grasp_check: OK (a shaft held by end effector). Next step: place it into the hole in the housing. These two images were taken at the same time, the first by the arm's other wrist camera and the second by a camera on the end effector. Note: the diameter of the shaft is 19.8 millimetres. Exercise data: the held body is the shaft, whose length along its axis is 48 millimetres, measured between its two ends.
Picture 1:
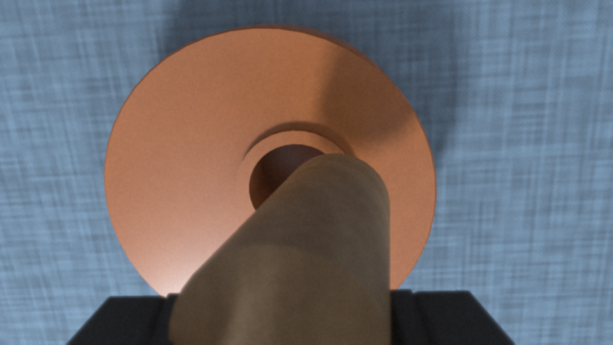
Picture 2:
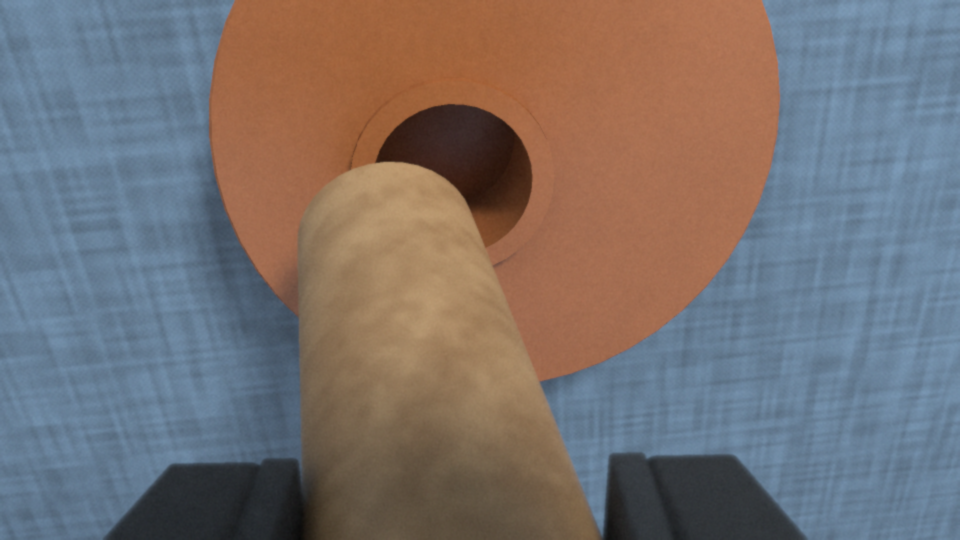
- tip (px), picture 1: x=335, y=206
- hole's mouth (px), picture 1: x=296, y=190
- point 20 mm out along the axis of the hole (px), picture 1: x=288, y=231
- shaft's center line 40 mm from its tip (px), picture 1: x=294, y=306
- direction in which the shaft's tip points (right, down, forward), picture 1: [0.17, -0.19, 0.97]
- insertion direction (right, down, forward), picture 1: [0.05, -0.32, 0.95]
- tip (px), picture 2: x=387, y=242
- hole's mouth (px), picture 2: x=453, y=183
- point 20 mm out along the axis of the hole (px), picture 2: x=464, y=250
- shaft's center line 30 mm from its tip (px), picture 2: x=428, y=437
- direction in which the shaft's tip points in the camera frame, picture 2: [-0.20, -0.55, 0.81]
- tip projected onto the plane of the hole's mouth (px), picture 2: x=389, y=199
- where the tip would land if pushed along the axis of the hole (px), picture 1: x=335, y=182
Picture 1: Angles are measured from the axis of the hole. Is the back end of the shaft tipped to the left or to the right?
left
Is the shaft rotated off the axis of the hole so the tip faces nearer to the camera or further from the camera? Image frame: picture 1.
further
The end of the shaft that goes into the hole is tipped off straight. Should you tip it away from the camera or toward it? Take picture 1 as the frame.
toward
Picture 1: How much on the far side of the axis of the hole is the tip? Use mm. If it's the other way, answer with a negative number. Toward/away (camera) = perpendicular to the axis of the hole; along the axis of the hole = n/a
-3
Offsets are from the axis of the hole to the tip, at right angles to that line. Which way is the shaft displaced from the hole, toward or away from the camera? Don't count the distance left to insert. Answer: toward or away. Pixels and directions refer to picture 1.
toward
